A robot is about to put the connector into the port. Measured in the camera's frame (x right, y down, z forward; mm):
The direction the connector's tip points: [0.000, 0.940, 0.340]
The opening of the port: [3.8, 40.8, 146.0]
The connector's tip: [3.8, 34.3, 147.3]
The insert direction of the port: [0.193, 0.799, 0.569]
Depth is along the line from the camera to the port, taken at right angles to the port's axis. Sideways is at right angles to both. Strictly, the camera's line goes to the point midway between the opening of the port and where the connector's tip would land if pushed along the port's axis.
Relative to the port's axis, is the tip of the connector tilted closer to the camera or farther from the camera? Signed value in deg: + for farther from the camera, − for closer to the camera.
-14
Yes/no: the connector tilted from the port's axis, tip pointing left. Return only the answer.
yes
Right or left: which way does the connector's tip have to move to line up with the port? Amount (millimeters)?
left, 1.8 mm
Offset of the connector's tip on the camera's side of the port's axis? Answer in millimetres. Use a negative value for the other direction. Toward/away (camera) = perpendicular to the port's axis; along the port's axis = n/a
-4.6
